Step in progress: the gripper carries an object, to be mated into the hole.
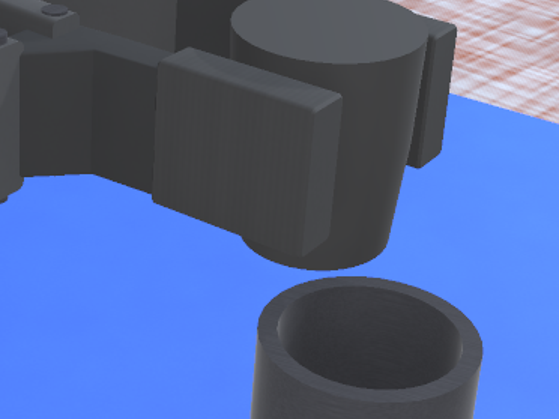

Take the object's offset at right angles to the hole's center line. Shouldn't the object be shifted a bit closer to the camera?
Yes

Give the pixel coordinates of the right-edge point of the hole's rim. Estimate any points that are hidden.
(462, 345)

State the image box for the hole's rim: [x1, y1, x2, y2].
[277, 286, 462, 389]

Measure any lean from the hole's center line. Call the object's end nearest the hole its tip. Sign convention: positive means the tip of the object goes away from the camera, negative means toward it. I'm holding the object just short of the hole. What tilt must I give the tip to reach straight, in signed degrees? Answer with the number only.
-2

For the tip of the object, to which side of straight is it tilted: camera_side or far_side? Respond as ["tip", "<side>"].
["tip", "far_side"]

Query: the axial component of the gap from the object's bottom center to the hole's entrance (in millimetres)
11 mm

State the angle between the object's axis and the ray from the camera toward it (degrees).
60 degrees

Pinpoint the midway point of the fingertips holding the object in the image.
(384, 135)

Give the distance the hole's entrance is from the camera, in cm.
24.4 cm

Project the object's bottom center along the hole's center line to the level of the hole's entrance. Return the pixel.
(308, 283)

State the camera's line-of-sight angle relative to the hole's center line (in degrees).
57 degrees

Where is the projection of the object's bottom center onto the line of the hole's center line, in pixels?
(376, 280)

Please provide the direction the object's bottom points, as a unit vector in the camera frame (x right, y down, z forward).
[-0.05, 0.91, 0.42]

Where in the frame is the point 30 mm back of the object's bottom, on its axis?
(325, 77)

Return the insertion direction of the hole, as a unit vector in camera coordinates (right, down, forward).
[-0.07, 0.92, 0.39]

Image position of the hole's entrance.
(369, 334)

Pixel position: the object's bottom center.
(313, 230)

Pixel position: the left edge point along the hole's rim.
(277, 323)
